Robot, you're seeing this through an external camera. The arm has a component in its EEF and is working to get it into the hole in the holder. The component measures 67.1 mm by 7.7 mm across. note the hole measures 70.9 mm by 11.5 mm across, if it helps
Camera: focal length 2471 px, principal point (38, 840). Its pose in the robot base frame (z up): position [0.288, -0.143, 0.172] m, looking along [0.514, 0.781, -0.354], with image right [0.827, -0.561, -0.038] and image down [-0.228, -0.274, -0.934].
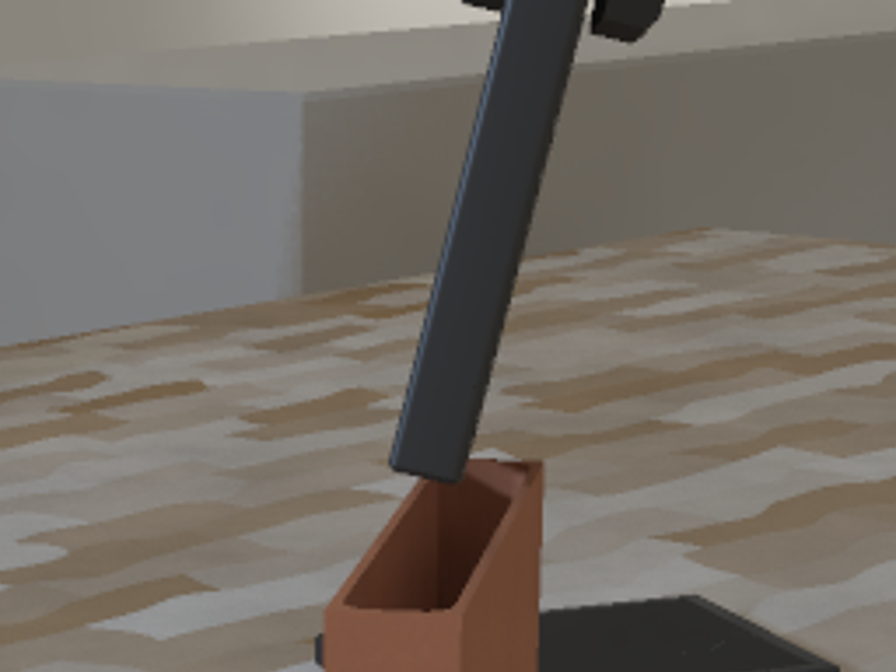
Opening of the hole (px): (446, 527)
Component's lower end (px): (434, 455)
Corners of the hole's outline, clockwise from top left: (442, 459), (533, 462), (451, 612), (337, 607)
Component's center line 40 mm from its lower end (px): (526, 96)
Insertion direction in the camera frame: [0.04, 0.93, 0.35]
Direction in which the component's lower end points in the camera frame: [-0.21, 0.94, 0.26]
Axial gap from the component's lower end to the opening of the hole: 8 mm
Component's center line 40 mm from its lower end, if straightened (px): (441, 88)
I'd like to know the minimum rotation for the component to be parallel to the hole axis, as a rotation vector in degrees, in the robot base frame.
[-4, -15, 0]
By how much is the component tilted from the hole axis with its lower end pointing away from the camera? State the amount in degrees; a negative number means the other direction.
-8
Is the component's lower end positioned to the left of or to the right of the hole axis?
Left
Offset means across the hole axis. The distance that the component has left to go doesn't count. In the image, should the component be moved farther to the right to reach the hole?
Yes
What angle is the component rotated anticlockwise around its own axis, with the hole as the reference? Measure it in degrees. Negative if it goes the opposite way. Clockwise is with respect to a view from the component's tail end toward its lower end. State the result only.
6
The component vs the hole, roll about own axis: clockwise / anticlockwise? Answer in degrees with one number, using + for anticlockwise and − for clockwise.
6
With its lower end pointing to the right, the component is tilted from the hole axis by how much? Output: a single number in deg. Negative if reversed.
-13
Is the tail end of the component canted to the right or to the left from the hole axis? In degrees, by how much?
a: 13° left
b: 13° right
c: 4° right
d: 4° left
b
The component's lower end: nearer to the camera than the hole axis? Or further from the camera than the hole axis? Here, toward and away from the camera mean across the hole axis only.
Further
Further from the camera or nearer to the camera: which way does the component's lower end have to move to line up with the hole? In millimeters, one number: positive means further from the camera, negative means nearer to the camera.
-3
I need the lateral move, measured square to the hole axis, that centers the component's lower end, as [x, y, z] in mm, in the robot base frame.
[-0.7, -2.9, 0.0]
